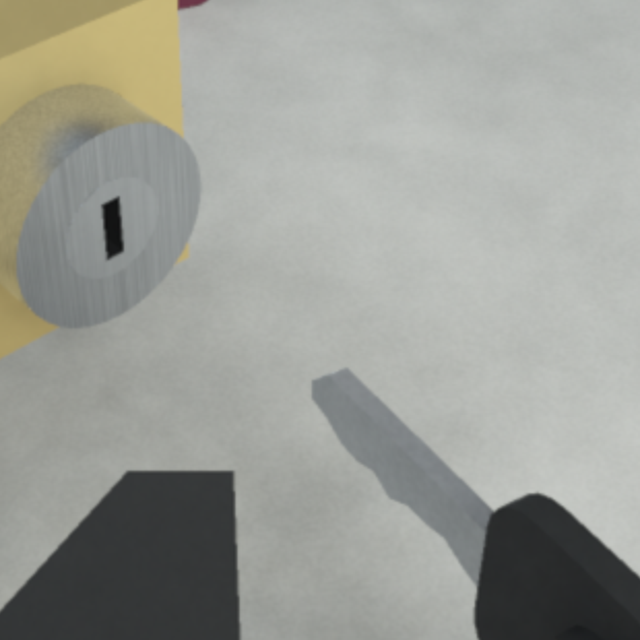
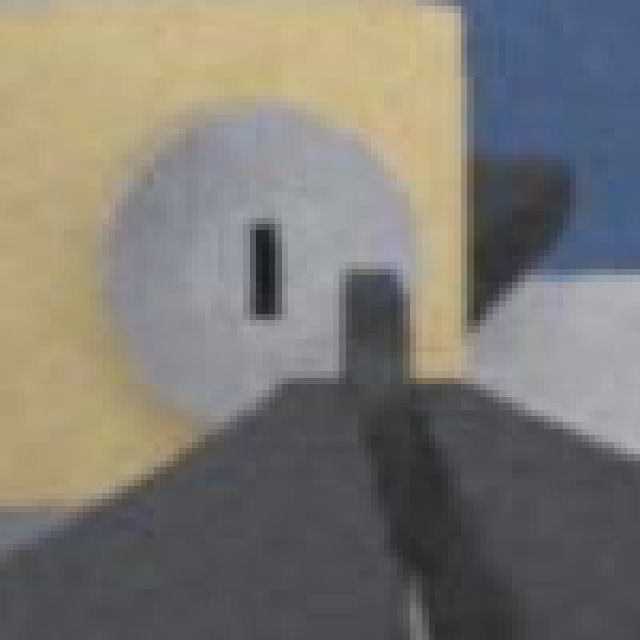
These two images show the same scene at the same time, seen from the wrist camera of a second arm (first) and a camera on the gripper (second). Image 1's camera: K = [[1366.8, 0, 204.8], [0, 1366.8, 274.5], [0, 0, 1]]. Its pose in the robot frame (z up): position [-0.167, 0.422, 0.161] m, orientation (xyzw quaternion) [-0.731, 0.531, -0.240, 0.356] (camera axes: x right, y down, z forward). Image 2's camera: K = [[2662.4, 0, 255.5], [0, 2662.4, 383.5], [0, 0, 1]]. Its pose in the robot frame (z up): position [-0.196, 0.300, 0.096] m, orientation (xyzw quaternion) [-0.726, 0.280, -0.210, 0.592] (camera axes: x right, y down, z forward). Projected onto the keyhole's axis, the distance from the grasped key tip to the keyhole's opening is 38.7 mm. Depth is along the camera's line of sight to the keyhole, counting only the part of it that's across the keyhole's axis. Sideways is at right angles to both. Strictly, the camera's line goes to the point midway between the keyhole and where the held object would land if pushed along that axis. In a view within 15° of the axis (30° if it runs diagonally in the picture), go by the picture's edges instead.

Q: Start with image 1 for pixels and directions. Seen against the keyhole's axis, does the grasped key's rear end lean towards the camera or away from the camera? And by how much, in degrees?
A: 7° towards
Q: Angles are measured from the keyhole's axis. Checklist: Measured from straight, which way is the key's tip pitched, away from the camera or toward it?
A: The tip is pitched 7° away from the camera.
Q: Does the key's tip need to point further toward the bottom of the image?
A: Yes
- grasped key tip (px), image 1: (320, 385)
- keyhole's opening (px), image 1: (112, 228)
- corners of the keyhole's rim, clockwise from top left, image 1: (101, 204), (119, 195), (124, 251), (106, 260)
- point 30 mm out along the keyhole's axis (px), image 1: (268, 345)
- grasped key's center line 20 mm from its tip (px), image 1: (431, 498)
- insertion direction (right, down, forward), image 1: [-0.64, -0.47, 0.61]
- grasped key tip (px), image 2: (349, 353)
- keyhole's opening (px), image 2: (265, 271)
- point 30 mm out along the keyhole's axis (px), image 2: (328, 332)
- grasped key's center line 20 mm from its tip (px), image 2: (359, 403)
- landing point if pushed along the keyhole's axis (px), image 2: (264, 271)
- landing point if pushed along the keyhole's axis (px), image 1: (112, 228)
